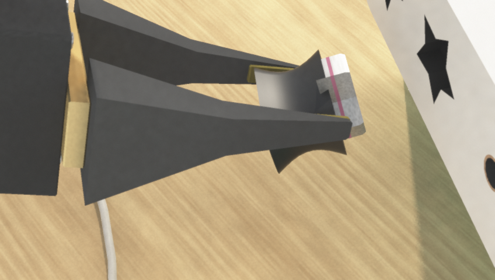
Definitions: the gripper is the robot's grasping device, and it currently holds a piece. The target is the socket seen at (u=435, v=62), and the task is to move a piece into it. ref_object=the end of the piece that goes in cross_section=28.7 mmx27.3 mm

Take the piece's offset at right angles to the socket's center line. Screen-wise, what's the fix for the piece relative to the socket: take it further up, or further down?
Take it further up on the screen.
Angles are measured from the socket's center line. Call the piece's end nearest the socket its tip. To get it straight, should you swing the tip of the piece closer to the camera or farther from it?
farther
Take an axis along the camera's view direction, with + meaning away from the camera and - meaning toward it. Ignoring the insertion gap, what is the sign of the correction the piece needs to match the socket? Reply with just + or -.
-
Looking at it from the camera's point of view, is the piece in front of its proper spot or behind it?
behind
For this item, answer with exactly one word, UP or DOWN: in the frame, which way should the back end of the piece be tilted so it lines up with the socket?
UP
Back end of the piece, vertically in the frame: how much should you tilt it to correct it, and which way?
3.8°, up
